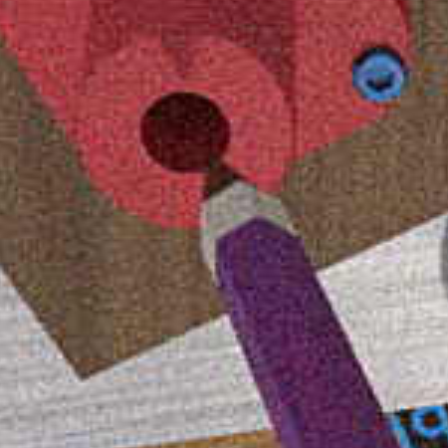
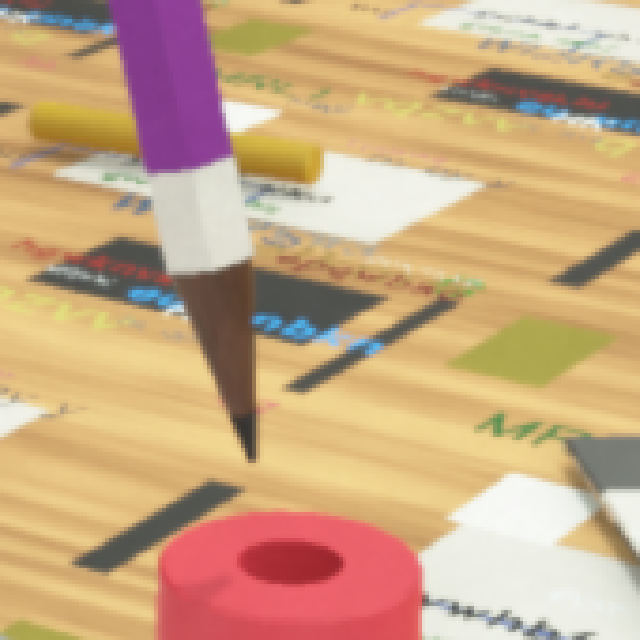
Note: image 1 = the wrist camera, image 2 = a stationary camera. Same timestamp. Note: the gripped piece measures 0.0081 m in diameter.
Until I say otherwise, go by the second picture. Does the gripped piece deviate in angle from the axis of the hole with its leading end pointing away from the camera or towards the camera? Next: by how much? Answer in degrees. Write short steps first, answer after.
If it were straight, the gripped piece would be seen about 68° from end-on
It's seen about 72° from end-on
Its back end leans 72 - 68 = 4° away from the camera, so its leading end points towards the camera
Answer: 4° towards
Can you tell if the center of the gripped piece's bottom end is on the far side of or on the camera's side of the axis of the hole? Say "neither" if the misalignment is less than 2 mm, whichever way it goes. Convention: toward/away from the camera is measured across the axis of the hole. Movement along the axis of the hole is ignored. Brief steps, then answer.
The second picture: leading end at (253, 461), hole at (290, 562)
The first picture: leading end at (210, 156), hole at (185, 133)
Let g be the gap along the axis, d the offset away from the second picture's camera, and s the offset to the right in the second picture
s ≈ -3.2 mm
In the second picture it looks 7.9 mm out along the axis: 0.91 g + 0.41 d = 7.9
In the first picture it looks 2.5 mm across the axis (right is positive): 0.85 d - 0.53 s = 2.5
Solving: g = 8.3 mm, d = 0.9 mm
Answer: neither
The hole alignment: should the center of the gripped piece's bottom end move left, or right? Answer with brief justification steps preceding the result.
Leading end at (253, 461), hole at (290, 562)
Gap along the axis ≈ 8.3 mm
Pushed straight in, it lands at (250, 556)
Its miss has a component of 39.8 px left
Scale that way ≈ 12.36 px/mm
Offset = 39.8 / 12.36 = 3.2 mm
Answer: right
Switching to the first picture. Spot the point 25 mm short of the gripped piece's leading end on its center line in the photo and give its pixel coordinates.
(256, 258)
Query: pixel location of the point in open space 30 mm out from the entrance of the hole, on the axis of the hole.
(174, 297)
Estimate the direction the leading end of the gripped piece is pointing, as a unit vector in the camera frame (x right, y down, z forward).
[-0.24, -0.53, 0.81]
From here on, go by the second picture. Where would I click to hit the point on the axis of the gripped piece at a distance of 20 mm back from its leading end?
(202, 224)
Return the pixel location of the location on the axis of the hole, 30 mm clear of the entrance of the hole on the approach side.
(299, 208)
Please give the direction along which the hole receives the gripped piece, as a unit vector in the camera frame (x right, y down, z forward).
[-0.02, 0.97, 0.26]
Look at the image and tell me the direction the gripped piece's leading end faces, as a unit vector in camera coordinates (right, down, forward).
[0.20, 0.96, 0.19]
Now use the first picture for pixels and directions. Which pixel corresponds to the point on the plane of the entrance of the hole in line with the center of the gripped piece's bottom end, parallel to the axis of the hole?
(212, 114)
